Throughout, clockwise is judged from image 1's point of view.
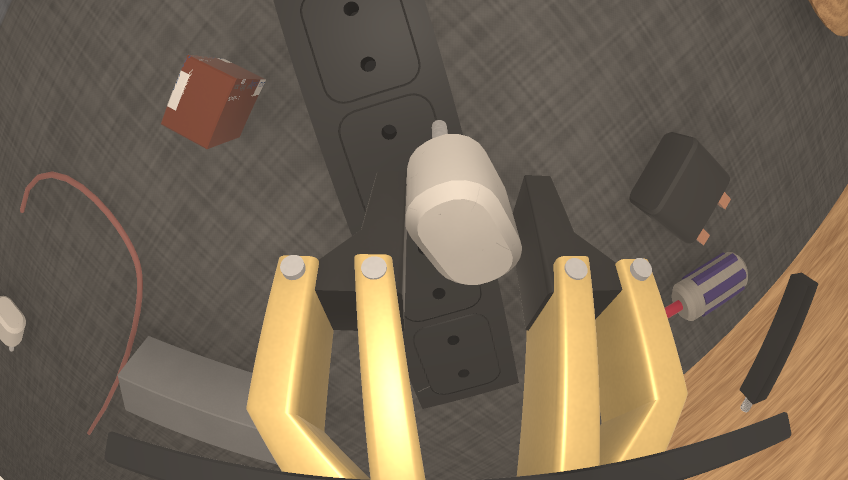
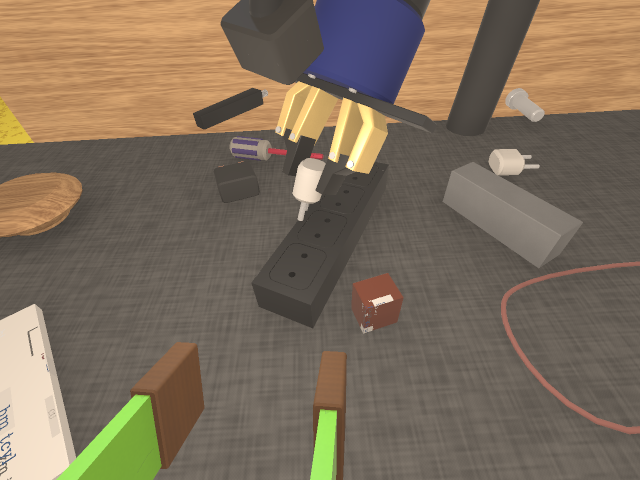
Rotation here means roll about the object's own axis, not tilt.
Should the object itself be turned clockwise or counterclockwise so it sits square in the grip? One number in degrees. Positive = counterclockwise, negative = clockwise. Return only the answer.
-31
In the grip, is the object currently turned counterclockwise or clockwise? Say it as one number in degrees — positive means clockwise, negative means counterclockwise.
-31
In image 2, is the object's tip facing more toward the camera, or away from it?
Away
